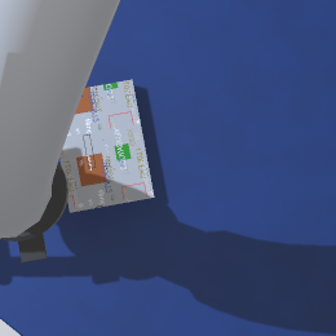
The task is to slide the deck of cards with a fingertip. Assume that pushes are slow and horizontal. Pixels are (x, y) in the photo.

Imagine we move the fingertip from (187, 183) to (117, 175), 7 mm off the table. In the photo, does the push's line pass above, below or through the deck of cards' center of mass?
Below it

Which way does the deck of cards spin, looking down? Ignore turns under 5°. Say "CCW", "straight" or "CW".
CW
